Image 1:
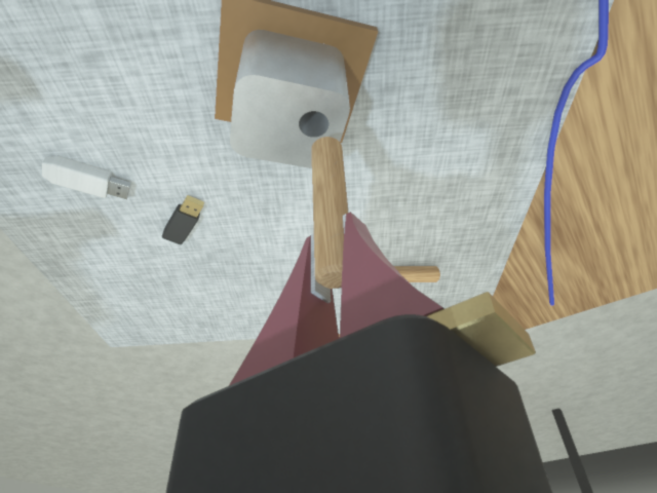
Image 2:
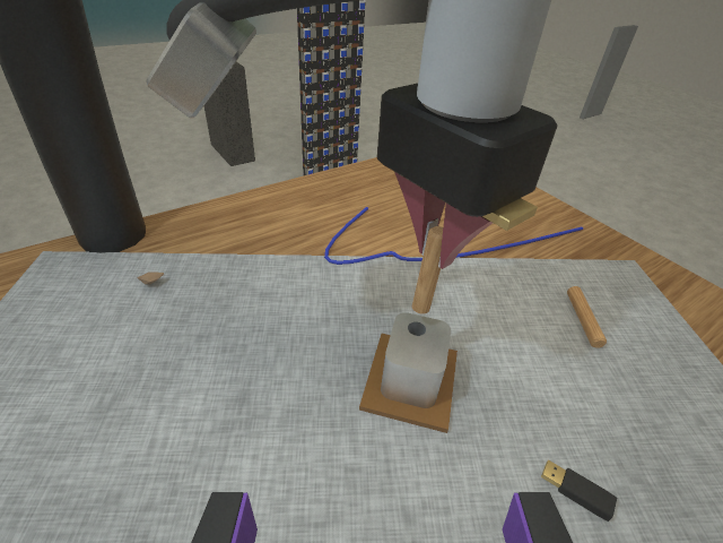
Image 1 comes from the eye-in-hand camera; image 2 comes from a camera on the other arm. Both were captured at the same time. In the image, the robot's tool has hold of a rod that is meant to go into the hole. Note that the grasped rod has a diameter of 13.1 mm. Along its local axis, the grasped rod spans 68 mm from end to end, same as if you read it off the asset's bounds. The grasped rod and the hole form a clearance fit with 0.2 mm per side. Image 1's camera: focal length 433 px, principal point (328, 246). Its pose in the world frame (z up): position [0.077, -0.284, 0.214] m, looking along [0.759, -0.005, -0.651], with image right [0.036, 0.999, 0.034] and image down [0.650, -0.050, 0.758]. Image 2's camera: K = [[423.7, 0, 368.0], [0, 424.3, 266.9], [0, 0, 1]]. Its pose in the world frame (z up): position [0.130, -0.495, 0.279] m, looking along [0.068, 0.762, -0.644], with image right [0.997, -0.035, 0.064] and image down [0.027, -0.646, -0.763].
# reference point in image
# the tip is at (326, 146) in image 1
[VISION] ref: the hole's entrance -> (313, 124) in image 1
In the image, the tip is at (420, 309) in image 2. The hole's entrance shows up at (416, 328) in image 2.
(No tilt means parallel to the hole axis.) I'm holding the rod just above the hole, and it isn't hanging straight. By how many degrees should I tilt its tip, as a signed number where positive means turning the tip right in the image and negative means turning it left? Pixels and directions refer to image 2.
1.6°

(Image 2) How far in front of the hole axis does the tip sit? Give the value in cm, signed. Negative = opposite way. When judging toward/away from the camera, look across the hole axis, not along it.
-0.5

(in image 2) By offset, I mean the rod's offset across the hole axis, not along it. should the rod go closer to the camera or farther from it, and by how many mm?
closer to the camera, 5 mm
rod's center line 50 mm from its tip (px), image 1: (332, 237)
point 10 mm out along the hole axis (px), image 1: (314, 137)
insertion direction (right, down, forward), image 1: [-0.03, -0.76, 0.65]
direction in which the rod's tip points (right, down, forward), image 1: [-0.04, -0.78, 0.63]
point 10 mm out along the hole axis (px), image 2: (418, 319)
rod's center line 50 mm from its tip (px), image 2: (434, 254)
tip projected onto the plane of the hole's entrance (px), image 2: (417, 323)
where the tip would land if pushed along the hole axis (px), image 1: (325, 126)
